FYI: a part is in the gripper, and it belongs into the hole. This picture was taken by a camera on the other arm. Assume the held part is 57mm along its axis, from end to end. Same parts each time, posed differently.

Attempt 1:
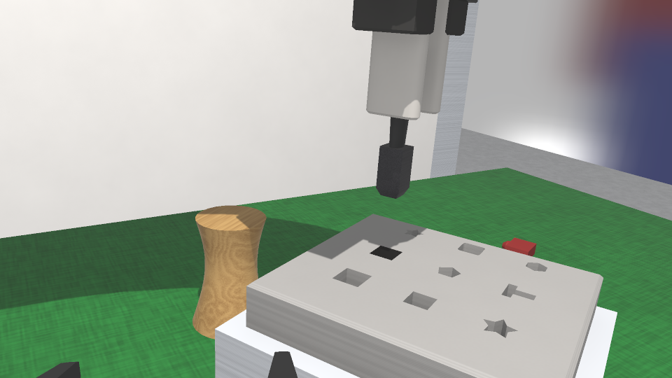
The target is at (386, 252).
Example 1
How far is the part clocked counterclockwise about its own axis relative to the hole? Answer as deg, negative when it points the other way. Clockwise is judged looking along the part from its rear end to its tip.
0
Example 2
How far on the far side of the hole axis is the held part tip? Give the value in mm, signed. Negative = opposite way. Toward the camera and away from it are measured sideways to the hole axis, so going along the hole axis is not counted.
0
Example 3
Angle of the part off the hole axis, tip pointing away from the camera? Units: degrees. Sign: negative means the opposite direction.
0
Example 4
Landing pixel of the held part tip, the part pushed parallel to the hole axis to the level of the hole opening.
(386, 252)
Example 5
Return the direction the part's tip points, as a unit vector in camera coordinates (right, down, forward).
[-0.06, 0.95, 0.32]
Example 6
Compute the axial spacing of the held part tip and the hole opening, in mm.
25

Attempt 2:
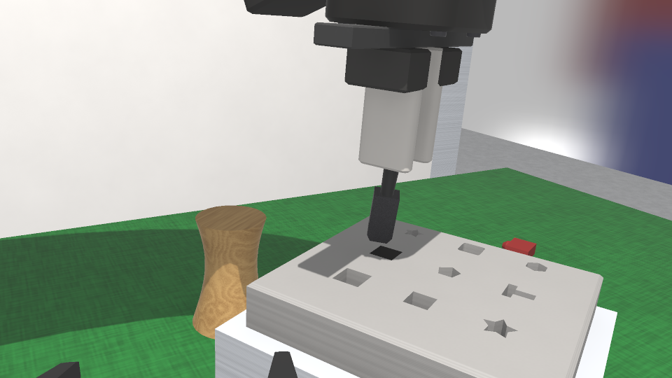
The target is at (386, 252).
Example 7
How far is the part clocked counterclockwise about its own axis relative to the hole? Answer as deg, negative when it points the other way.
+27
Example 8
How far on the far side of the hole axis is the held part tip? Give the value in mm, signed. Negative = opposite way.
-5
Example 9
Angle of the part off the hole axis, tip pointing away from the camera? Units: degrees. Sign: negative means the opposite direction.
+3
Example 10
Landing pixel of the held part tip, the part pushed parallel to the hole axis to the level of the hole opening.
(376, 256)
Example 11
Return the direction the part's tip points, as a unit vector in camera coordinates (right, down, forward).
[-0.13, 0.92, 0.38]
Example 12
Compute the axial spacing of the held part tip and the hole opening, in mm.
8

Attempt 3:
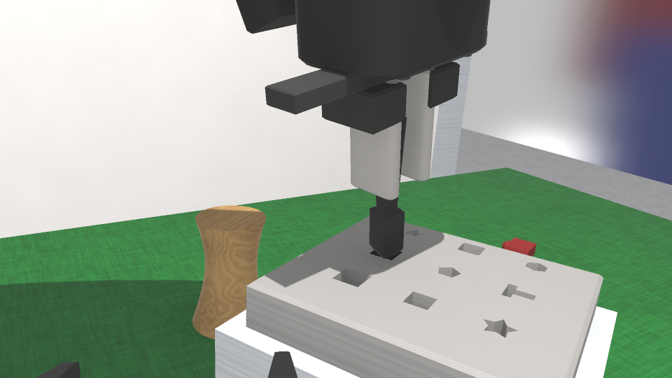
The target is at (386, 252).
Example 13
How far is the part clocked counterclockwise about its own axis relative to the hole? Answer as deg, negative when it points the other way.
-28
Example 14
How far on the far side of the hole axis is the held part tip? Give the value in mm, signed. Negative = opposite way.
-2
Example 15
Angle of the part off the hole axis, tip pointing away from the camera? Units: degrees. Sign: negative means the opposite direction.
+11
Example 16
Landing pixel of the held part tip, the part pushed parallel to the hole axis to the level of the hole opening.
(385, 254)
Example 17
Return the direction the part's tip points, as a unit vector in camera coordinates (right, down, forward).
[0.03, 0.88, 0.48]
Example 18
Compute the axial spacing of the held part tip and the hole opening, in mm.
1

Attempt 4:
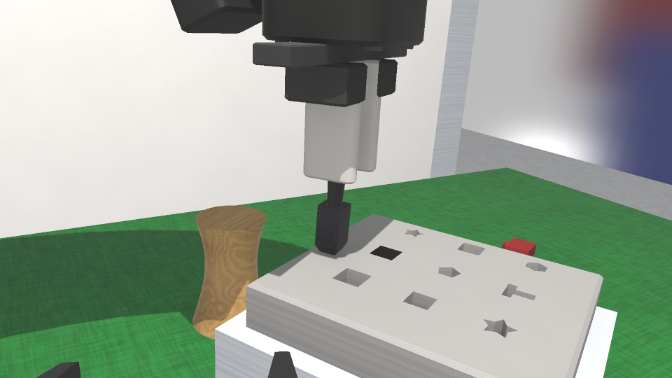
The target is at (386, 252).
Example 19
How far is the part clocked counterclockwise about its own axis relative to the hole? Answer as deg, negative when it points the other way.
+7
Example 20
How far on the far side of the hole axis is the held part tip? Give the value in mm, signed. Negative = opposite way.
-6
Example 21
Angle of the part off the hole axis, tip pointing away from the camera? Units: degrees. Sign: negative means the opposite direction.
+1
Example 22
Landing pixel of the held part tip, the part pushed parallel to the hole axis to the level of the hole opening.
(330, 253)
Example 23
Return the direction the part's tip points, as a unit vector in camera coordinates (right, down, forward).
[-0.08, 0.94, 0.33]
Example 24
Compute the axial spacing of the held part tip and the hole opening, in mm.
2

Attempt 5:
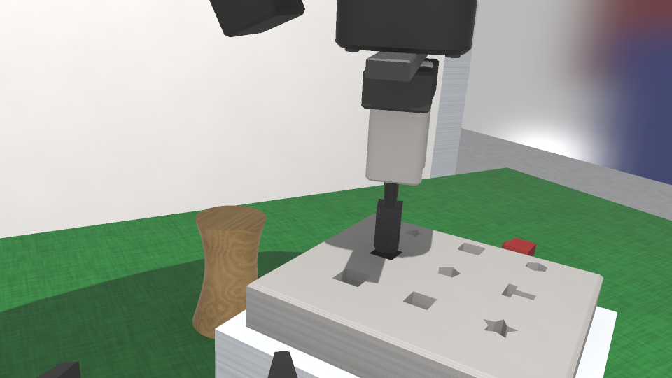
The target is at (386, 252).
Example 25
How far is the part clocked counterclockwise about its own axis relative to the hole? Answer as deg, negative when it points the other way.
+23
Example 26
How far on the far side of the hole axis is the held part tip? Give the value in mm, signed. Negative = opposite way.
0
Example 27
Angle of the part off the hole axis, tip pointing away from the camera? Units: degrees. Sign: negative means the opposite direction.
+2
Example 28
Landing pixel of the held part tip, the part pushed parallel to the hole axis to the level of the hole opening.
(386, 252)
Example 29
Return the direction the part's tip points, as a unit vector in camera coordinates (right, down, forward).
[-0.04, 0.94, 0.35]
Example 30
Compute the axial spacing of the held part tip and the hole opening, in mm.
2

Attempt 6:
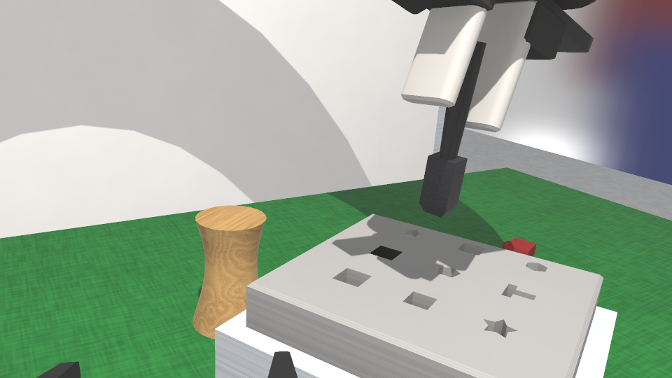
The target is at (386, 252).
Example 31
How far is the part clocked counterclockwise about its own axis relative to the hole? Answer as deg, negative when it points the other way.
-4
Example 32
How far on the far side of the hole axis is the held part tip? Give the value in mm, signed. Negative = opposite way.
-25
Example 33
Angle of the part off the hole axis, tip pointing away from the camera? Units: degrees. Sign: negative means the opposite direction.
+2
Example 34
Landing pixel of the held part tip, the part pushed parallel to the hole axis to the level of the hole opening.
(426, 286)
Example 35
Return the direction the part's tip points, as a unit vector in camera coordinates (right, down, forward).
[-0.11, 0.93, 0.36]
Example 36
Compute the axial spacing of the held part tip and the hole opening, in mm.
29

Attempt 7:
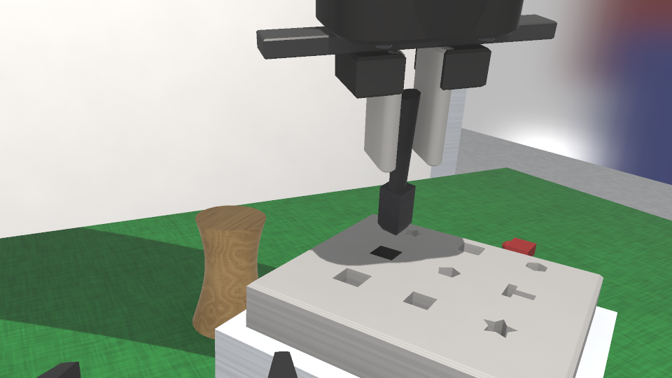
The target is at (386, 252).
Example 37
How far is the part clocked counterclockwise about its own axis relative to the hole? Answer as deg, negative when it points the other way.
-9
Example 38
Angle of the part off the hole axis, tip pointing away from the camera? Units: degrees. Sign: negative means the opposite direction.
+13
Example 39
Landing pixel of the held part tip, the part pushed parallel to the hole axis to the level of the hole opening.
(391, 253)
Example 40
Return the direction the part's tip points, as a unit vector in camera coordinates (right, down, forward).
[-0.01, 0.86, 0.51]
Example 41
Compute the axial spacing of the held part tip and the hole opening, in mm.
11

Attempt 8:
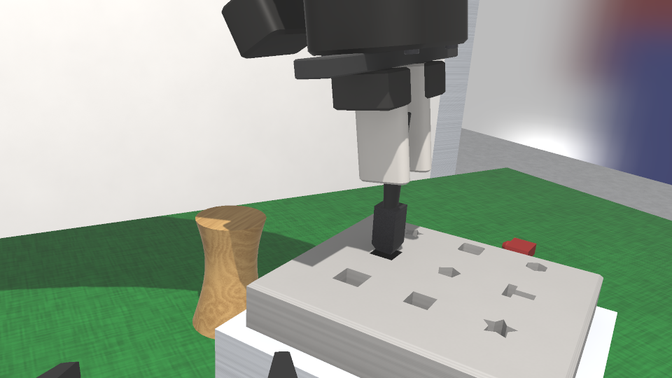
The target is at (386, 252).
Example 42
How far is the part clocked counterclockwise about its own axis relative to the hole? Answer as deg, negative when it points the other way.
-2
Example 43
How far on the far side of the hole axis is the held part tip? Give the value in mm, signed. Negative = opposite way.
+3
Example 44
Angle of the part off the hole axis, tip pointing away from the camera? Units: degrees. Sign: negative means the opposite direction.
+3
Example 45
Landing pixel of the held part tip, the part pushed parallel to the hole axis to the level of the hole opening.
(387, 250)
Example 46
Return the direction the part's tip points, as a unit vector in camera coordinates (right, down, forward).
[-0.04, 0.93, 0.36]
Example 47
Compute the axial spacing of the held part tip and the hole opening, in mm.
0
